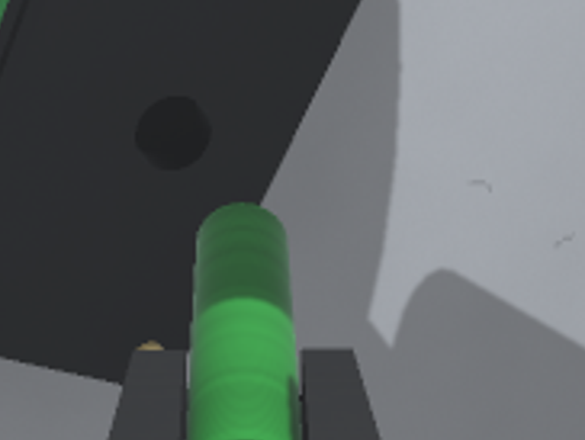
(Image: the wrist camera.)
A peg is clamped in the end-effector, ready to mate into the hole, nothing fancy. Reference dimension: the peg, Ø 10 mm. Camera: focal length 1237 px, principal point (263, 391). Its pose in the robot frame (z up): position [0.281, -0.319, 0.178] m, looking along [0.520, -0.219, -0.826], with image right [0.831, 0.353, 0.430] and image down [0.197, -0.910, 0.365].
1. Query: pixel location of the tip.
(242, 244)
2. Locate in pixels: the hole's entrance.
(173, 133)
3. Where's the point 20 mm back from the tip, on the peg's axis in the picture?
(243, 344)
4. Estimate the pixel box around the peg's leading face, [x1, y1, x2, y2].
[196, 203, 287, 284]
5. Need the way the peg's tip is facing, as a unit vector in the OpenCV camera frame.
[-0.02, -0.57, 0.82]
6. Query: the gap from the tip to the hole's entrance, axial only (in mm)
31.3 mm
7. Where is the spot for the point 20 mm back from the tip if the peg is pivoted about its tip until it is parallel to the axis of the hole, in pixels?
(312, 337)
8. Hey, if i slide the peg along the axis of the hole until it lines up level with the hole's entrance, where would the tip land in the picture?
(159, 134)
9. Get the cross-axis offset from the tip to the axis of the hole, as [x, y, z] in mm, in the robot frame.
[1.7, 0.7, 0.1]
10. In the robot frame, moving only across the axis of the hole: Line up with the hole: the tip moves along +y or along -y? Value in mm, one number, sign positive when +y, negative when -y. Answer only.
0.7
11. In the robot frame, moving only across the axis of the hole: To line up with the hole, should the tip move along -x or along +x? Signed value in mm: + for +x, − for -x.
1.7
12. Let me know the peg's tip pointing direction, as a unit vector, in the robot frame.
[0.30, 0.34, -0.89]
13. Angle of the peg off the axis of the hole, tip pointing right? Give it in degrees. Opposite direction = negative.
19
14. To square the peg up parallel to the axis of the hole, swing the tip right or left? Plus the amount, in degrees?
left, 19 degrees
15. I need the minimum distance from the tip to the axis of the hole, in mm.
1.9 mm
